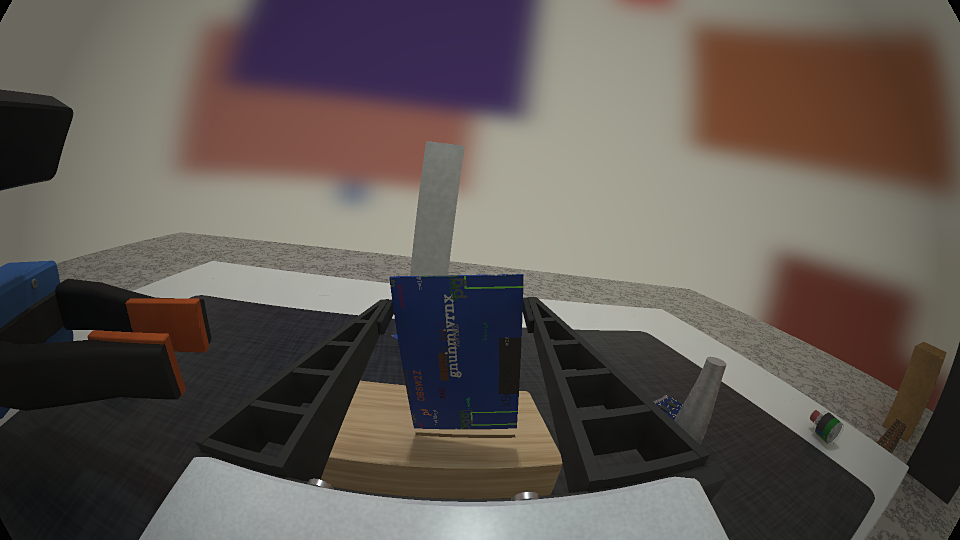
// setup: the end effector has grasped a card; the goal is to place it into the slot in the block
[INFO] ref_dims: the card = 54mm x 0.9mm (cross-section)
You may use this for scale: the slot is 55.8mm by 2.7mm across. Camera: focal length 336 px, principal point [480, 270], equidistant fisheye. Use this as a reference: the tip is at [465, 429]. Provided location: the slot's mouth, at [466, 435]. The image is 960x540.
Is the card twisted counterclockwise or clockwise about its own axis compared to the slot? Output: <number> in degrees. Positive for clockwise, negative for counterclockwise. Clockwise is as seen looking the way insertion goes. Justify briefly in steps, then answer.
Across its tip, its midline runs from [416, 428] to [514, 428]
Matched to the slot, that would run from [416, 432] to [513, 423]
So it's rolled about 8° clockwise
=> 8
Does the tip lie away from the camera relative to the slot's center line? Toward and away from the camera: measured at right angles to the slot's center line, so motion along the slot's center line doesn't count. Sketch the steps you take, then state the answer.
Tip at [465, 429], slot at [466, 435]
Gap along the axis ≈ 8.7 mm
Pushed straight in, it lands at [463, 441]
Its miss has a component of 5.8 px toward the camera
Scale that way ≈ 1.15 px/mm
Offset = 5.8 / 1.15 = 5.0 mm
=> no
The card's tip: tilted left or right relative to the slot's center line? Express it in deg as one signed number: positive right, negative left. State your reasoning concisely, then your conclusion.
Tip at [465, 429]
50 mm back along its center line: [459, 351]
If it were straight, that would be at [477, 345]
The difference has a component of 16.4 px left
At about 2.22 px/mm, that's 16.4 / 2.22 = 7.4 mm
Its top leans asin(7.4 / 50) = 9° that way, so its tip points right
=> 9
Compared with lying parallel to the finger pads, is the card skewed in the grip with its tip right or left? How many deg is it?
0 degrees
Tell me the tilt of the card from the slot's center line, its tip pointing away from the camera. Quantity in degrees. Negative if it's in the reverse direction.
9
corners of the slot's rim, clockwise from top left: [415, 431], [514, 434], [516, 437], [415, 435]
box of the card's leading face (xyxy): [416, 427, 514, 428]
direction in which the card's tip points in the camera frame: [0.02, 0.94, 0.34]
